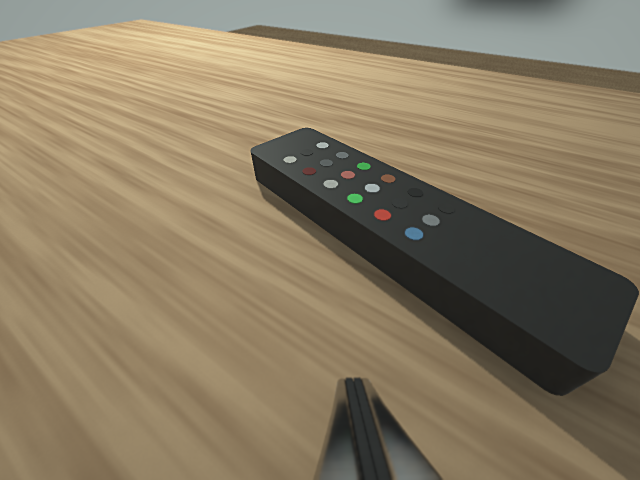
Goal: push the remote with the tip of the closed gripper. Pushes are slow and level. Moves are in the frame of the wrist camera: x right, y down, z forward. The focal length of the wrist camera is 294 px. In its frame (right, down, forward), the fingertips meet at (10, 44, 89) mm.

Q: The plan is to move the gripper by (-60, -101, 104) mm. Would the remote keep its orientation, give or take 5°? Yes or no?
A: Yes

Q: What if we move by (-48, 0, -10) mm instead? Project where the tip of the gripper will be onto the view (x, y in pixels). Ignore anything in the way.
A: (178, 401)
